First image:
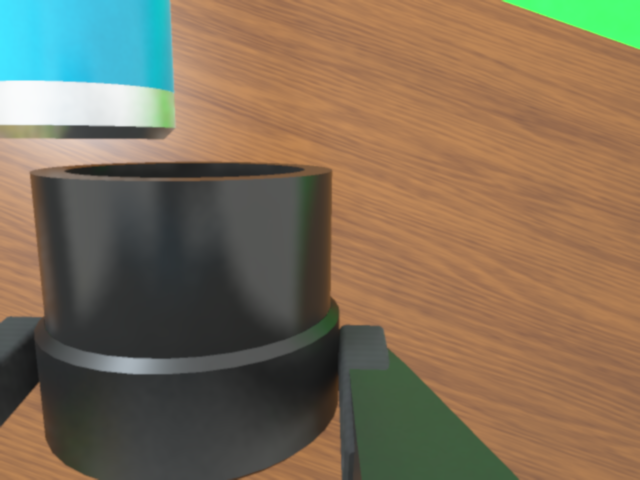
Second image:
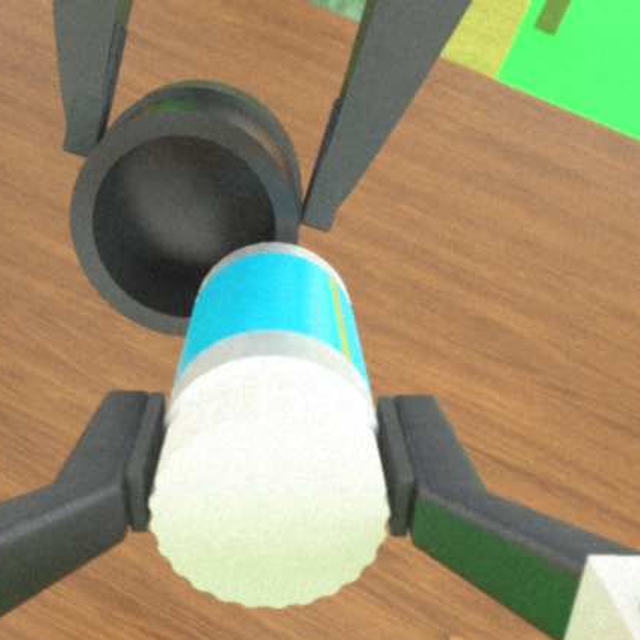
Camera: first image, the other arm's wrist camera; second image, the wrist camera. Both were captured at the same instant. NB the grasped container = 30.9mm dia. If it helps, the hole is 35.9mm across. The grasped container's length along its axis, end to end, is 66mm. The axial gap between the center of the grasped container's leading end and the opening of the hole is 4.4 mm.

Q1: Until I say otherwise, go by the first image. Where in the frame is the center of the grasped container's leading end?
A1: [84, 138]

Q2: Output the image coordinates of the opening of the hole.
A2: [190, 168]

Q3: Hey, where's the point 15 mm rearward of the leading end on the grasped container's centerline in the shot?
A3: [77, 48]

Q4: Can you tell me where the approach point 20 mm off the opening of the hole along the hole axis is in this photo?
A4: [185, 34]

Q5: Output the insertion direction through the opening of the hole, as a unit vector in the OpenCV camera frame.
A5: [-0.01, 0.98, 0.20]

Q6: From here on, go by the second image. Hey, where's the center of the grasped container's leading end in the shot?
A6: [272, 315]

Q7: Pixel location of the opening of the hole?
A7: [184, 232]

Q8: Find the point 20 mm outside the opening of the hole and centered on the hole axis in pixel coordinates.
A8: [171, 264]

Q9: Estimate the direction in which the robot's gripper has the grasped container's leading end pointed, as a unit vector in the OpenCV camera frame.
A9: [0.01, -0.49, 0.87]

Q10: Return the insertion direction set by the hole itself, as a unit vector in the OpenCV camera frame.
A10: [0.01, -0.49, 0.87]

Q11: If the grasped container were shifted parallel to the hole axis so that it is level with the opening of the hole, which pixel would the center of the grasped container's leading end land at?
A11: [272, 307]

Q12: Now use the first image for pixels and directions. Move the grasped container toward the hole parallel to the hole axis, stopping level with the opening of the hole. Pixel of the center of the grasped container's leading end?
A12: [86, 164]

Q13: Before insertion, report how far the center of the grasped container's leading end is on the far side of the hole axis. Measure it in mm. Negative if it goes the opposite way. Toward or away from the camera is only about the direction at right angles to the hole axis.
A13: 16.5

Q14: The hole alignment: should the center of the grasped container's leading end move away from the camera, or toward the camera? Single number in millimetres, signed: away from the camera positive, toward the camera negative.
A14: -16.5

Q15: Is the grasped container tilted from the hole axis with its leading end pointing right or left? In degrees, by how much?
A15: 0°

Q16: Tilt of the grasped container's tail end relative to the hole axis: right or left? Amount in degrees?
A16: 0°
